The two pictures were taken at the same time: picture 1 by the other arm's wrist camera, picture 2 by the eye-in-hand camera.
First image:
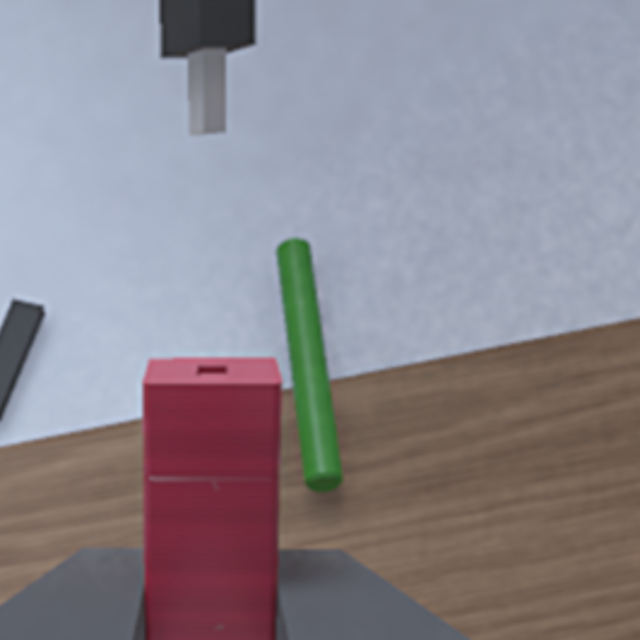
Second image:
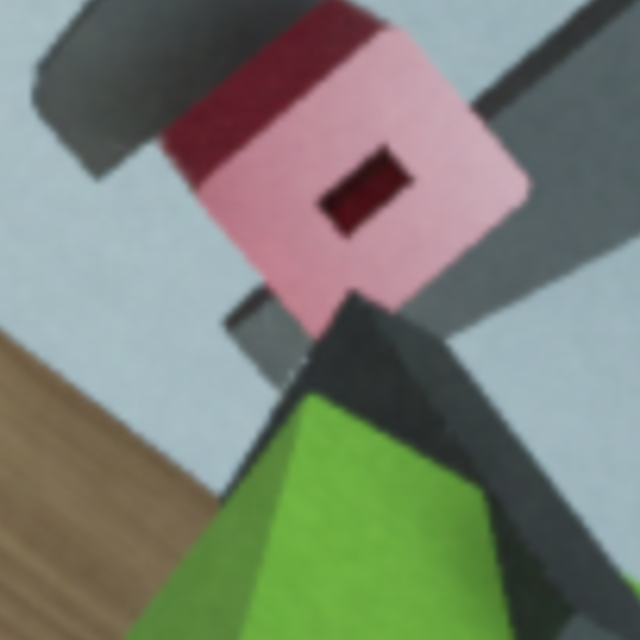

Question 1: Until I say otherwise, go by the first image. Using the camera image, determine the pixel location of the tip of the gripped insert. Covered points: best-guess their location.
[207, 133]
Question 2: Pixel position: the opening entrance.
[212, 369]
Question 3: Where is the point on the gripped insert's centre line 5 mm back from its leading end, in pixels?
[206, 63]
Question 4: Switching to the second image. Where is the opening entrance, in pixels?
[364, 191]
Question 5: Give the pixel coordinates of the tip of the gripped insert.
[312, 383]
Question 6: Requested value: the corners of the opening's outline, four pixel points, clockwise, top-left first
[312, 202], [384, 141], [416, 180], [345, 241]
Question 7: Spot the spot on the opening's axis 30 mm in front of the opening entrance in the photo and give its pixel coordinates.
[510, 328]
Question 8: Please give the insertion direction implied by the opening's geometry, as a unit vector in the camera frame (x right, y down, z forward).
[-0.20, -0.14, 0.97]
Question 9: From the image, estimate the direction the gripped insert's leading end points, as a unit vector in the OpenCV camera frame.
[-0.18, -0.17, 0.97]
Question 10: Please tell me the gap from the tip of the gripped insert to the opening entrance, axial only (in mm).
16.8 mm
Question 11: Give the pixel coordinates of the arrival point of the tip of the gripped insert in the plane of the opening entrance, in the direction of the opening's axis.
[253, 300]
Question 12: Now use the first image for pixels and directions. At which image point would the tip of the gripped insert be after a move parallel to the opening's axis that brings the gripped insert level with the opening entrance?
[206, 355]
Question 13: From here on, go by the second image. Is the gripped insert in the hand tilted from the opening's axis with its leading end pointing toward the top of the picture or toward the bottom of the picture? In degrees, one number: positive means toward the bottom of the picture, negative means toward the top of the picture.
-2
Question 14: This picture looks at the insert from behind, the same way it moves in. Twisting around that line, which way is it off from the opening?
Counterclockwise.
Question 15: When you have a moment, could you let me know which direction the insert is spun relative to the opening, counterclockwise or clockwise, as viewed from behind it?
Counterclockwise
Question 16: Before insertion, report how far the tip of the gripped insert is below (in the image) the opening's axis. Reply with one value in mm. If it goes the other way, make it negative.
4.7
